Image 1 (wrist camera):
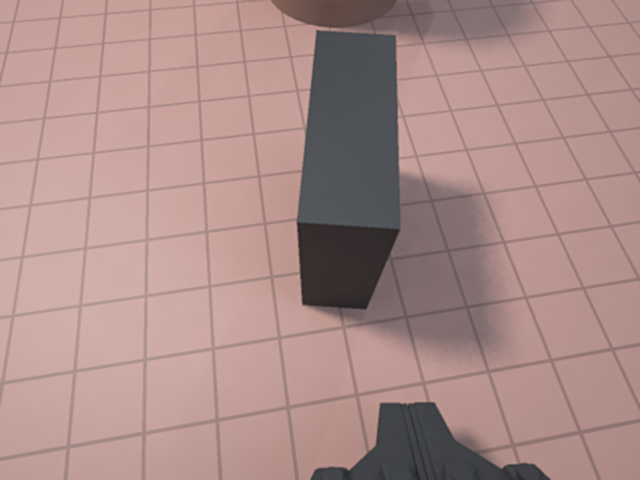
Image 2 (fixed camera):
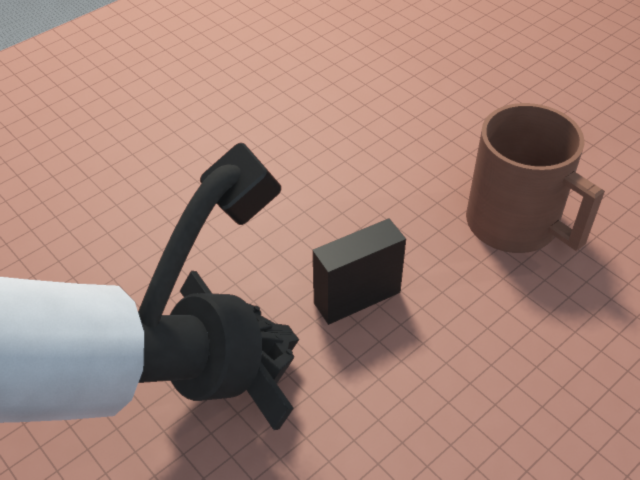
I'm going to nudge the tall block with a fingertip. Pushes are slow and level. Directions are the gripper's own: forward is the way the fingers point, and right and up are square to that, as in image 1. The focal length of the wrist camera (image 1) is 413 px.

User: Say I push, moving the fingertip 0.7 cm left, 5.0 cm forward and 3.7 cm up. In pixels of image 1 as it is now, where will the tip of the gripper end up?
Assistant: (365, 235)

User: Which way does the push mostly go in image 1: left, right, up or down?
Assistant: up

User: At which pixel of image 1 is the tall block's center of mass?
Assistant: (344, 184)

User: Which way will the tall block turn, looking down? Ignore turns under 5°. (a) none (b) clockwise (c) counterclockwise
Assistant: c

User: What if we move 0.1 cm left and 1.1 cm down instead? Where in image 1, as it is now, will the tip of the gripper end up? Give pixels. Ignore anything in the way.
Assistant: (394, 455)

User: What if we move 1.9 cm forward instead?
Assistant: (391, 378)
